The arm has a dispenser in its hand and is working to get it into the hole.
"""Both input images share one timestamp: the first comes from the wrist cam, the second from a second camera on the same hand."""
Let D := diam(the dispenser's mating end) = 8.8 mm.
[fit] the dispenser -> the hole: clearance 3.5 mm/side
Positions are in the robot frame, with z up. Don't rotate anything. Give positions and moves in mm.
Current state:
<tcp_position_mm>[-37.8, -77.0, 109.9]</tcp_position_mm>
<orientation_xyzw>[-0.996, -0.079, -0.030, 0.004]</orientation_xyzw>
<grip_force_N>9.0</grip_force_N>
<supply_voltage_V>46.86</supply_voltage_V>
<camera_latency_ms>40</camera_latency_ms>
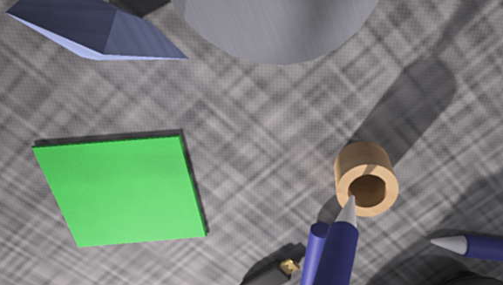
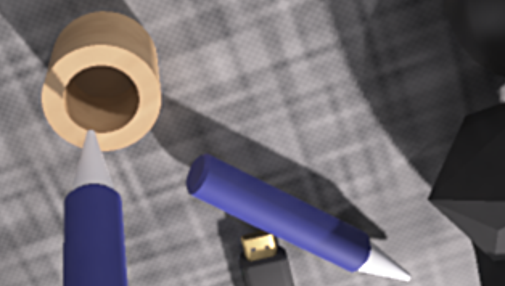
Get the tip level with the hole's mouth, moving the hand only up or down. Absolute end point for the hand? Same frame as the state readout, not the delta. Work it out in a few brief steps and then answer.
Now at [-37.8, -77.0, 109.9]
Move by [0.0, 0.0, -3.2]
x: -37.8 + 0.0 = -37.8
y: -77.0 + 0.0 = -77.0
z: 109.9 - 3.2 = 106.7
So: [-37.8, -77.0, 106.7]
